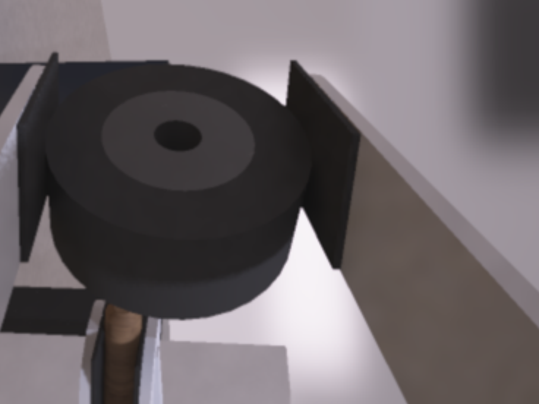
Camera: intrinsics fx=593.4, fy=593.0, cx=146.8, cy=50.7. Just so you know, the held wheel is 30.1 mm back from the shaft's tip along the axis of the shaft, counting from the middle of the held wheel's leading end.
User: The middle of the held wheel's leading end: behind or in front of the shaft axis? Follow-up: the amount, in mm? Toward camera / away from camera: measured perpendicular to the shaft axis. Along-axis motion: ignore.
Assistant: in front, 5.8 mm
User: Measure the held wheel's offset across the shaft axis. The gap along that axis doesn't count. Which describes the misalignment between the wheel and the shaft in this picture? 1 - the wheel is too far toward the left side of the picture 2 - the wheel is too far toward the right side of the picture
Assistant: 2
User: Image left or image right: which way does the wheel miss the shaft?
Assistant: Image right
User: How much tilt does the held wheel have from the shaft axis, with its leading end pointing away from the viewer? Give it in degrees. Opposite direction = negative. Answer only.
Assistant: +9
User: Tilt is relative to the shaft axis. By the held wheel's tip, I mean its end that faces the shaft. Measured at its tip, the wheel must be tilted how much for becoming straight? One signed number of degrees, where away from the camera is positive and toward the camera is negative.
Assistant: -9°
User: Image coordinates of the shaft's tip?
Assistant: x=123, y=306
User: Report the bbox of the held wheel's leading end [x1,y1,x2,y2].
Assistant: [51, 136, 291, 323]
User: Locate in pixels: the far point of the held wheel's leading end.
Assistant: x=171, y=136
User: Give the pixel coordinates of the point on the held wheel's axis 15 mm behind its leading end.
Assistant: x=176, y=154
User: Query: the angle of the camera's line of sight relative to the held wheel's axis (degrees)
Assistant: 43 degrees
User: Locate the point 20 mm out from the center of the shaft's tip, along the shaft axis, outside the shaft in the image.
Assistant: x=126, y=233
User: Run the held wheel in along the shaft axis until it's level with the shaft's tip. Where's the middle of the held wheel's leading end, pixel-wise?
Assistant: x=162, y=330
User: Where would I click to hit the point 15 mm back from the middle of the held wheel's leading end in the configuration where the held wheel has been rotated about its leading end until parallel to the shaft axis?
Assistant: x=175, y=146
